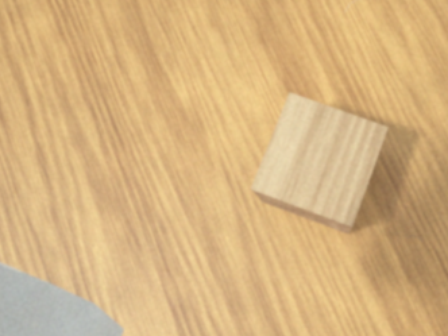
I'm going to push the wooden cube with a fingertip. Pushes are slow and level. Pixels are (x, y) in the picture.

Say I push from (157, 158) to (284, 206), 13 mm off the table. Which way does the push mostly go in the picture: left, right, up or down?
right

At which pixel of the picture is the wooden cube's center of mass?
(320, 167)

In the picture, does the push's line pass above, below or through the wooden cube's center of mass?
Below it

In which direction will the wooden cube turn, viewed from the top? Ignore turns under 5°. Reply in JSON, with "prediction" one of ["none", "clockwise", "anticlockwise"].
{"prediction": "anticlockwise"}
